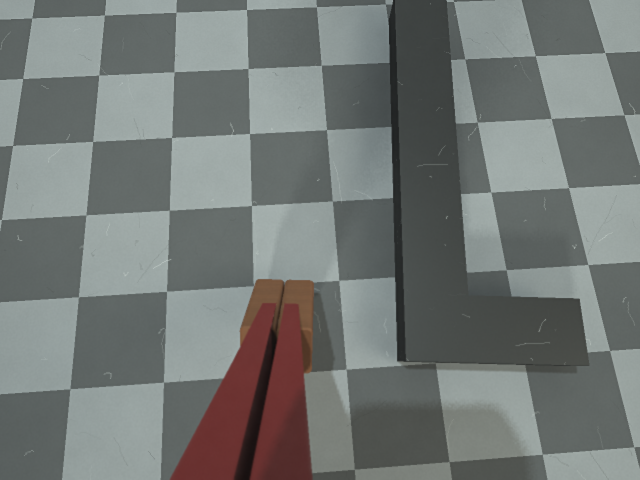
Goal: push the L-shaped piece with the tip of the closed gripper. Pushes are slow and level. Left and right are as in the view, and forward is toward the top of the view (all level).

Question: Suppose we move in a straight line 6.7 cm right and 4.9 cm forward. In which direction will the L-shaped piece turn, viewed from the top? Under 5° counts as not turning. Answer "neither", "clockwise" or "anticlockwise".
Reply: neither

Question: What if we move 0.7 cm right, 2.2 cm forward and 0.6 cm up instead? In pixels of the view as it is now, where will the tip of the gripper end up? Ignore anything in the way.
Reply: [303, 234]
